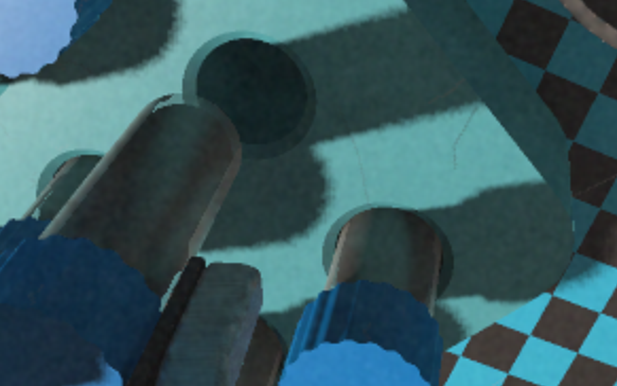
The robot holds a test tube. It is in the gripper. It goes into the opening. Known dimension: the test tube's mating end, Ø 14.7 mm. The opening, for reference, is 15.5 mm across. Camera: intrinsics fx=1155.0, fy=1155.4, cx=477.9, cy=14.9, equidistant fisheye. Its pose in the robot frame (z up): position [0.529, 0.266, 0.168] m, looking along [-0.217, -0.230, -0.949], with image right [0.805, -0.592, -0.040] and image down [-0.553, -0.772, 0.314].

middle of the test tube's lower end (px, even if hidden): (186, 145)
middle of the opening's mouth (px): (248, 96)
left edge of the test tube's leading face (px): (137, 144)
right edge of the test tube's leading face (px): (237, 146)
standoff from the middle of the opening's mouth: 10.5 mm
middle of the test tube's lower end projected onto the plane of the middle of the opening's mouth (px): (207, 113)
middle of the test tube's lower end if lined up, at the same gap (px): (229, 128)

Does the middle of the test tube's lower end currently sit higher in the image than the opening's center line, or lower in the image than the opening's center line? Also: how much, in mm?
lower, 2.6 mm

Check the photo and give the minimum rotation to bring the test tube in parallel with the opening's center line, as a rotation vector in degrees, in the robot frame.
[2, -5, 0]

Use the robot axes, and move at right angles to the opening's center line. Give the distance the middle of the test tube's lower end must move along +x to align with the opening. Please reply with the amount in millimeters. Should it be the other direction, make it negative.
6.3

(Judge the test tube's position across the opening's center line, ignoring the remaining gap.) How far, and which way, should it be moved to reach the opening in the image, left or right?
5.9 mm right

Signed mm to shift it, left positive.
-5.9 mm

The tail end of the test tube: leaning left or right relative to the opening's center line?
right

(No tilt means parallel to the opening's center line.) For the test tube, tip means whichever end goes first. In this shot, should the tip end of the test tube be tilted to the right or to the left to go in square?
It should be tilted to the right.

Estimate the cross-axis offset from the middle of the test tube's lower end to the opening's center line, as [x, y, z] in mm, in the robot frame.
[6.3, -1.4, 0.0]

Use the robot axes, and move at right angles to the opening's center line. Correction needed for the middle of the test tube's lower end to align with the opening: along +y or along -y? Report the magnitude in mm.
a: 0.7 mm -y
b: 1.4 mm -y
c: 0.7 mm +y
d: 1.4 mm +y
b

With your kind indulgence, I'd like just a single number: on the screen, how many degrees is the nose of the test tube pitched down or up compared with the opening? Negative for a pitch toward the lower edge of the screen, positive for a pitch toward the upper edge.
-4°

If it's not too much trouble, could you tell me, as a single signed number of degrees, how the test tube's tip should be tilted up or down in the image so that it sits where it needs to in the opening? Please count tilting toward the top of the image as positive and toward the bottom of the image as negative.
+4°
